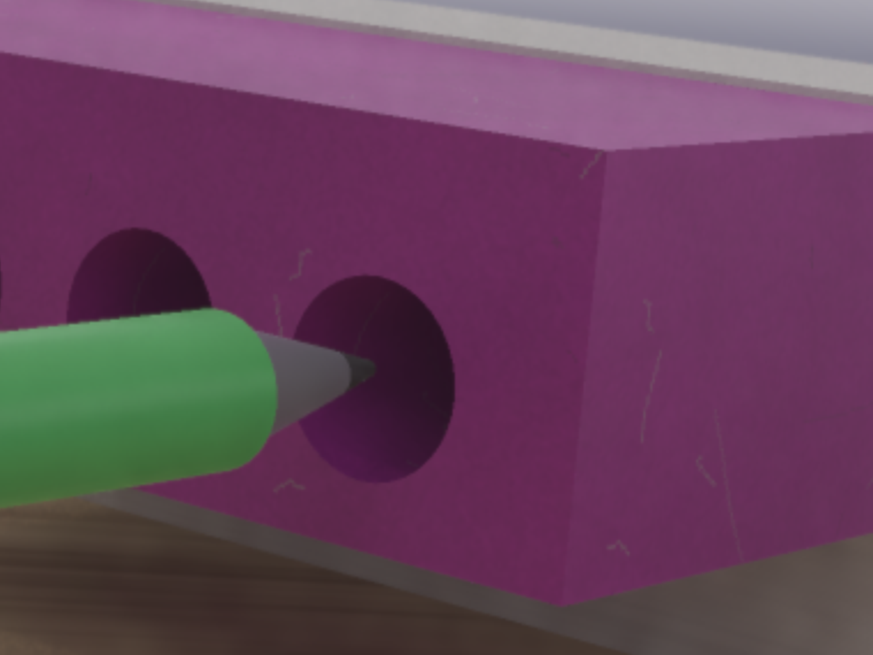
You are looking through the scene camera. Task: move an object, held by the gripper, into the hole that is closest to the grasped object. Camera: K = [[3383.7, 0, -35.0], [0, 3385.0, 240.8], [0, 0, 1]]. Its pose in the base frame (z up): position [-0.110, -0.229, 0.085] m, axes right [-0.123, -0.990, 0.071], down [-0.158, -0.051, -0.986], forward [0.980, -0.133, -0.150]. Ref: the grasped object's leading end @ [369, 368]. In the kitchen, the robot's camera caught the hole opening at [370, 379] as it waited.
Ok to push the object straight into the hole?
Yes. It's lined up and straight, so slide it straight in.

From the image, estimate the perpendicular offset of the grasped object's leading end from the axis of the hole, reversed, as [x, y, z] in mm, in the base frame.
[0.0, 0.0, -0.9]

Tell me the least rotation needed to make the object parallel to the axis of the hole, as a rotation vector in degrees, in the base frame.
[0, 0, 0]

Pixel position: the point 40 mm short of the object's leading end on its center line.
[30, 415]

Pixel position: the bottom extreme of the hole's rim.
[385, 482]

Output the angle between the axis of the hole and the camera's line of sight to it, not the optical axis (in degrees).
38.0 degrees

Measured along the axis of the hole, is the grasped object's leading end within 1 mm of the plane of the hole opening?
yes

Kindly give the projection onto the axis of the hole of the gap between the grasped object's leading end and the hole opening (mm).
0 mm

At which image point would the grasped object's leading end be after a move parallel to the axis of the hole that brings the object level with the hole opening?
[370, 368]
